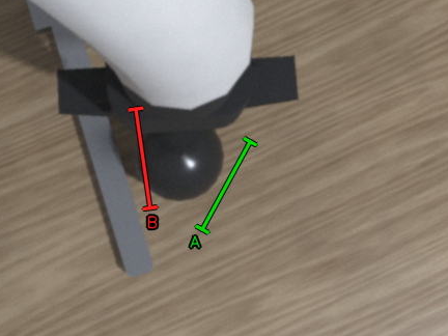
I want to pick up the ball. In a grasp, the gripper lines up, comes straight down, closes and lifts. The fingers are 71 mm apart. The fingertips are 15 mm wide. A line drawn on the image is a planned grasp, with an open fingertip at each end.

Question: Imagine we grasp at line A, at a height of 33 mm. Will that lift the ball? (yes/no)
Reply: no
